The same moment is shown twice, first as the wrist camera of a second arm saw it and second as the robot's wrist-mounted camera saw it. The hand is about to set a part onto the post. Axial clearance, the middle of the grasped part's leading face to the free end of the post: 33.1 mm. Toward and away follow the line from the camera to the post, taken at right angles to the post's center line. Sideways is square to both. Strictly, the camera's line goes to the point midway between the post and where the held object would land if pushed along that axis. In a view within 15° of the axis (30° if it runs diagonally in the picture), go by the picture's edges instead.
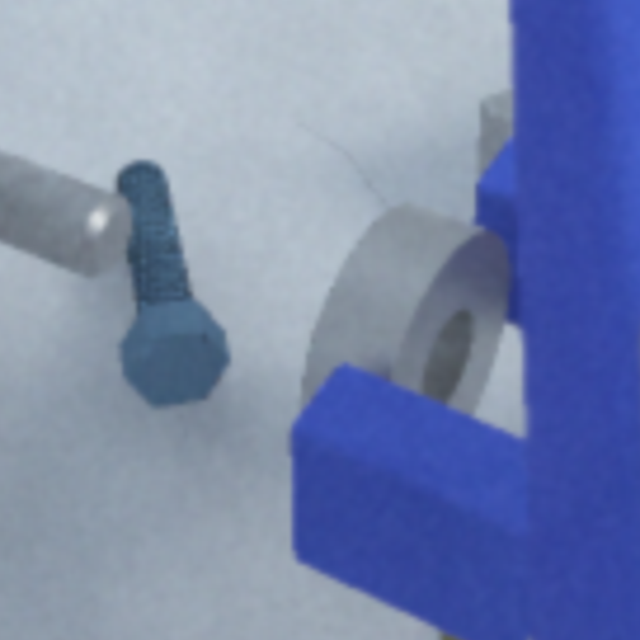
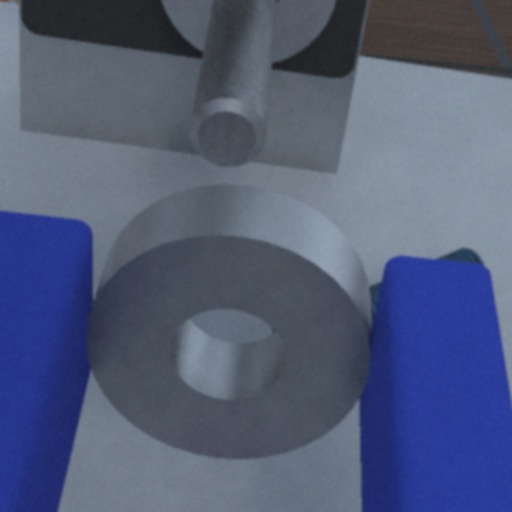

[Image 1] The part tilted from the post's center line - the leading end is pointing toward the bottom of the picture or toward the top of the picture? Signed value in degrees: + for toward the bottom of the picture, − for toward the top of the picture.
-0.7
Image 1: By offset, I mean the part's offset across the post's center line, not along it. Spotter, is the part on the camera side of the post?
No
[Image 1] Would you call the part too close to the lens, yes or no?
No
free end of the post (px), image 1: [113, 240]
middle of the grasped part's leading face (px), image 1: [369, 329]
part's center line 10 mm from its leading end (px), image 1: [446, 361]
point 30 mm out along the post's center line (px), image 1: [330, 327]
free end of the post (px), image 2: [226, 137]
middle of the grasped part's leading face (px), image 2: [236, 300]
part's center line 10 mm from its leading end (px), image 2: [228, 355]
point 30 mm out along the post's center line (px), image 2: [209, 267]
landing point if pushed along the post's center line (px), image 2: [251, 153]
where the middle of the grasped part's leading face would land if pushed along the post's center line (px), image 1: [130, 235]
